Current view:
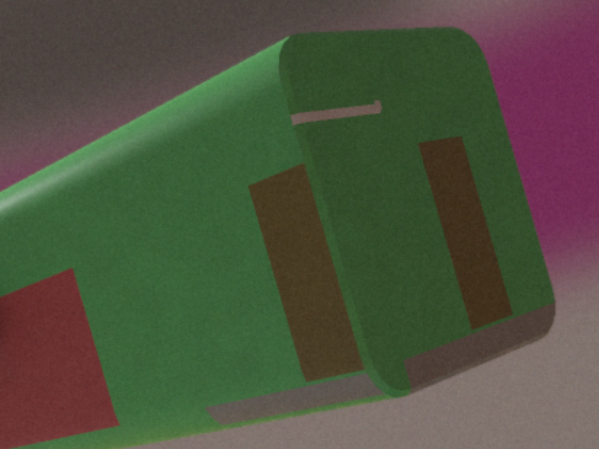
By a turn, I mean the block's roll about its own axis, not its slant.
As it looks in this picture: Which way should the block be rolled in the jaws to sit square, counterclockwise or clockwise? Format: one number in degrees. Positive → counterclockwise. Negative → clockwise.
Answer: -6
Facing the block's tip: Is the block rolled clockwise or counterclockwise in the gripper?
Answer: counterclockwise
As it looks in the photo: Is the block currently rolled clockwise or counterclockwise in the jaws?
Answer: counterclockwise
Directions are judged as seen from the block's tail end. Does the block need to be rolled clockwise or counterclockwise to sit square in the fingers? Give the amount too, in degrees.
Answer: counterclockwise, 6°
